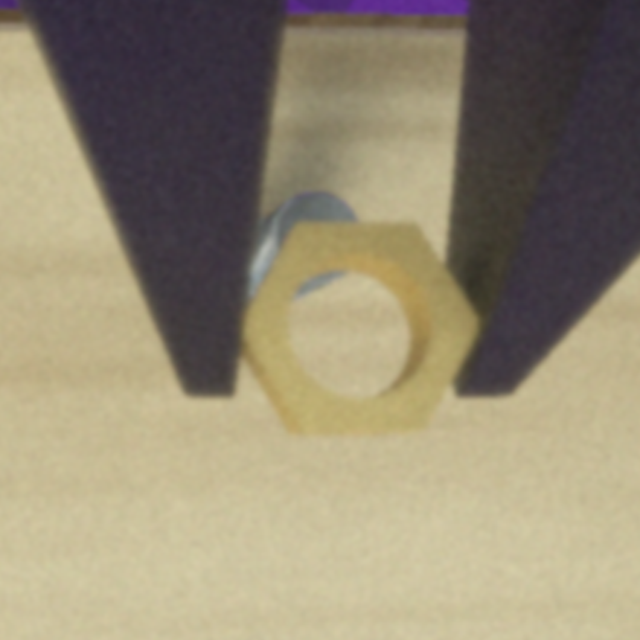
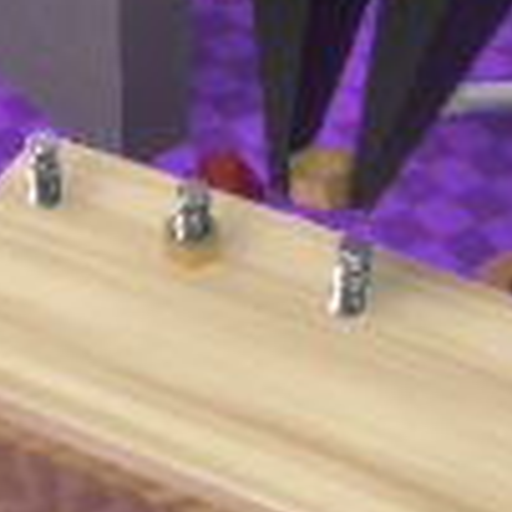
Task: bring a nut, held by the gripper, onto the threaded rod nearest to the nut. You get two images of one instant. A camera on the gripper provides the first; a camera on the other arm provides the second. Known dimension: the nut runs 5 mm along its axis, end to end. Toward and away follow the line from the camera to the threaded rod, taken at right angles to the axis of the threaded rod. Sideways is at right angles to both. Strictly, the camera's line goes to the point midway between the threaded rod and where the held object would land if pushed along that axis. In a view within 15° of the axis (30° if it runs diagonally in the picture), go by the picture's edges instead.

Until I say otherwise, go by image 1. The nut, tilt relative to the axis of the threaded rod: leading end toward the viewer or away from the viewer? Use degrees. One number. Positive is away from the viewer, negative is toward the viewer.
8

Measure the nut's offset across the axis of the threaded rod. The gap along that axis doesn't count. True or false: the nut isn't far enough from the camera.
True

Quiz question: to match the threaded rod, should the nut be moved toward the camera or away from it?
Away from it
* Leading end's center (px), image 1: (342, 336)
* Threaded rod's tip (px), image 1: (318, 237)
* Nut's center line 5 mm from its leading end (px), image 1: (359, 325)
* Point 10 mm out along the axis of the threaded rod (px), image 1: (371, 207)
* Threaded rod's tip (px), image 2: (355, 246)
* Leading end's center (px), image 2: (322, 190)
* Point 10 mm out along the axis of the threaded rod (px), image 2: (360, 200)
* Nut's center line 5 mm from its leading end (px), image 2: (321, 164)
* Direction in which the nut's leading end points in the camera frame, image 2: [0.14, 0.65, 0.74]
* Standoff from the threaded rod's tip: 16.0 mm
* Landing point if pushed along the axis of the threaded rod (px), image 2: (315, 265)
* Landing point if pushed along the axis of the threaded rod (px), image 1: (261, 362)

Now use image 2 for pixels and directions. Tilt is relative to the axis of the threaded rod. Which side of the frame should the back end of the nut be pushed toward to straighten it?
Right

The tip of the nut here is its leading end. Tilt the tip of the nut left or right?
Left

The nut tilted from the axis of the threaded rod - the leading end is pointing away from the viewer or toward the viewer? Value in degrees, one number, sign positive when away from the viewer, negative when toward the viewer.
-3
